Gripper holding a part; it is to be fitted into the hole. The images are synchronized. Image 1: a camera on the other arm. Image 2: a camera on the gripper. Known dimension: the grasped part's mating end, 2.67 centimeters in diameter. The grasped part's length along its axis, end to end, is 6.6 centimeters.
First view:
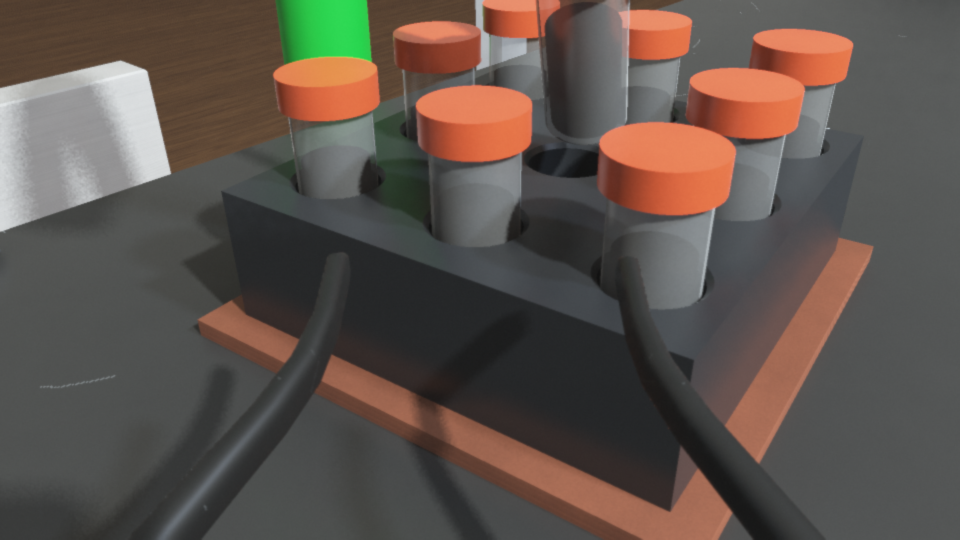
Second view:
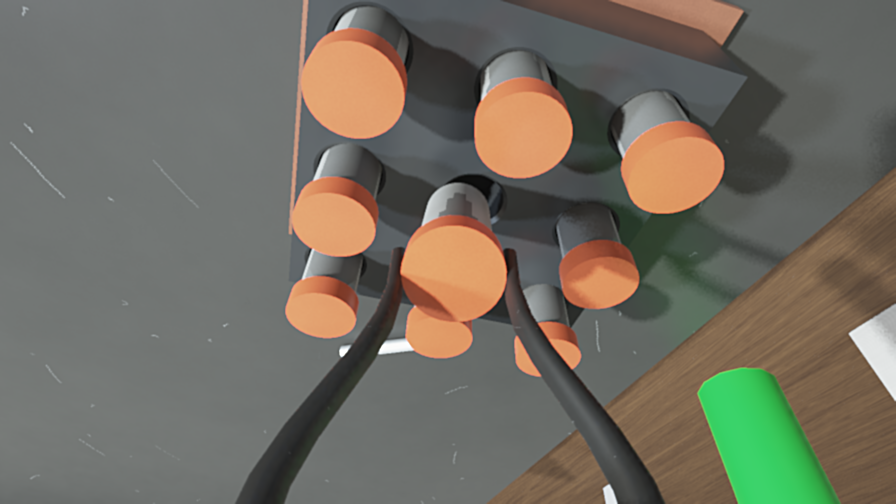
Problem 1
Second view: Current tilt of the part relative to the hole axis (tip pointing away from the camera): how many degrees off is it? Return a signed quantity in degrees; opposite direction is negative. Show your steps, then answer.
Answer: If it were straight, the part would be seen about 38° from end-on
It's seen about 17° from end-on
Its rear end leans 38 - 17 = 21° toward the camera, so its tip points away from the camera
Answer: +21
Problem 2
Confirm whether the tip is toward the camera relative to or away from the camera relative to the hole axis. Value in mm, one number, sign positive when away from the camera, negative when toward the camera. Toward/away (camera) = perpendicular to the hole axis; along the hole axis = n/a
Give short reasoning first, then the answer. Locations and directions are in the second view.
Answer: The second view: tip at [457, 213], hole at [472, 202]
The first view: tip at [585, 119], hole at [569, 159]
Let g be the gap along the axis, d the offset away from the second view's camera, and s the offset to the right in the second view
s ≈ -6.5 mm
In the second view it looks 4.4 mm out along the axis: 0.6 g + 0.8 d + 0.02 s = 4.4
In the first view it looks 13.1 mm out along the axis: 0.92 g + 0.38 d + 0.08 s = 13.1
Solving: g = 18.1 mm, d = -7.9 mm
Answer: -7.9
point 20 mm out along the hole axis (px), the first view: [572, 104]
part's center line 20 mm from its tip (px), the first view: [584, 69]
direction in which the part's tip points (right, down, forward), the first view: [0.13, 0.62, 0.78]
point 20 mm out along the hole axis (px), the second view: [472, 230]
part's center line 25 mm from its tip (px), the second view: [456, 232]
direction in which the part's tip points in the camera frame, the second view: [0.03, -0.37, 0.93]
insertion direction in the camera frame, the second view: [0.02, -0.69, 0.73]
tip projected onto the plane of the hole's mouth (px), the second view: [458, 188]
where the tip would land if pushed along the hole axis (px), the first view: [582, 170]
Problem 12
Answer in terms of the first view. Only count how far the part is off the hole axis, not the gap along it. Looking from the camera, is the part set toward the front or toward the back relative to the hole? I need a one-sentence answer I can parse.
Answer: It is set toward the front.
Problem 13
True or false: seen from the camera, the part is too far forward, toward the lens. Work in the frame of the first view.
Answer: True
